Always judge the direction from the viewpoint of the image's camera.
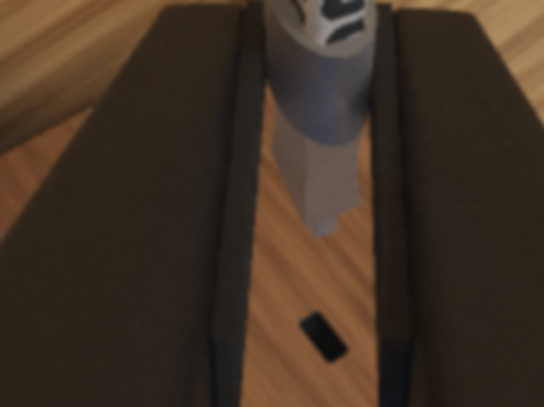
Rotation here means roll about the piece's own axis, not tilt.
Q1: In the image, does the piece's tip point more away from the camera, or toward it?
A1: Away

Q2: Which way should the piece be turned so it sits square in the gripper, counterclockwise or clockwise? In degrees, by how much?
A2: 24° clockwise
